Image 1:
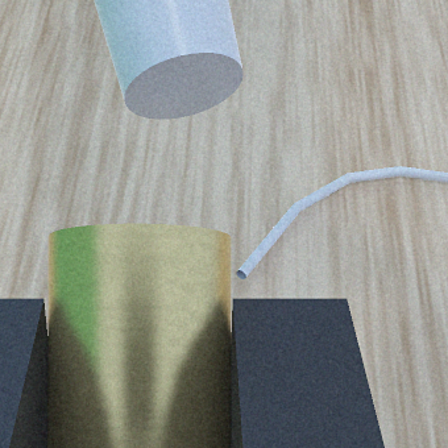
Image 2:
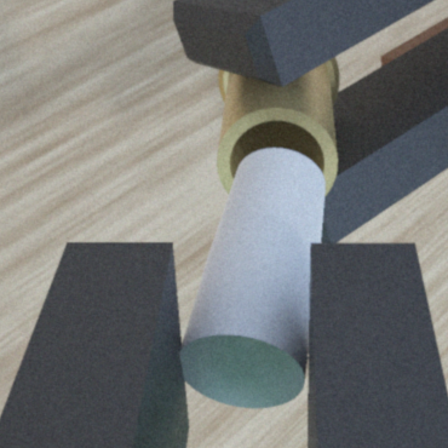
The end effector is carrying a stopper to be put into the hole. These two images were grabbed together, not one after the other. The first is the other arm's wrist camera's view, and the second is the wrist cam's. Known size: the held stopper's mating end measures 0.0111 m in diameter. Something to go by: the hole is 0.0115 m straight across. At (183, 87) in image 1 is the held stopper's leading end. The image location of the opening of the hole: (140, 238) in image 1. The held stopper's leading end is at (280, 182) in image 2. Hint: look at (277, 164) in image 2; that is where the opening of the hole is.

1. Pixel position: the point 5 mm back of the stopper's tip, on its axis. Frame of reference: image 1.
(170, 33)
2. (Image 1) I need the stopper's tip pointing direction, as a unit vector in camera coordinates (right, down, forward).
[0.22, 0.94, -0.24]
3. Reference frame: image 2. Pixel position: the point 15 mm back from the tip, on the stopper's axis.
(258, 288)
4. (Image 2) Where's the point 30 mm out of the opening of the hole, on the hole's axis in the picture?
(273, 310)
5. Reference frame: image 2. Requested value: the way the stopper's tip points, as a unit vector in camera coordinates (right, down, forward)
[0.13, -0.78, 0.61]
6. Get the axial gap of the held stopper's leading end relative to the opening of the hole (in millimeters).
11.7
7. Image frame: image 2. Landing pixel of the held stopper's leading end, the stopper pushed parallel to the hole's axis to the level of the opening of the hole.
(281, 135)
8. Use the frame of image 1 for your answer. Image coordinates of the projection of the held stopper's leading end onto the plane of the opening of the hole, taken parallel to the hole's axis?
(183, 235)
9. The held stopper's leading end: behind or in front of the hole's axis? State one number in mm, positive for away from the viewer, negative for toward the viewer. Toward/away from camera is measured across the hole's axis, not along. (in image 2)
-3.9
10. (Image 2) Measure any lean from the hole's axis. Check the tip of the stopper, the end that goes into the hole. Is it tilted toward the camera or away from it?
Toward the camera
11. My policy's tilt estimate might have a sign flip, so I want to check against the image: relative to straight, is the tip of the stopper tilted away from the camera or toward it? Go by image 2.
The tip is tilted toward the camera.
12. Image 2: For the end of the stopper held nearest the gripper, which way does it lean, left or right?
left
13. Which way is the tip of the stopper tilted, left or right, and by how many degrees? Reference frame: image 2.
Right, 8 degrees
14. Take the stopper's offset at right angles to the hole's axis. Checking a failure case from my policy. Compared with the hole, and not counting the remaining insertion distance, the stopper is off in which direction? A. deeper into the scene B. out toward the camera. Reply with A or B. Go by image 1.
B
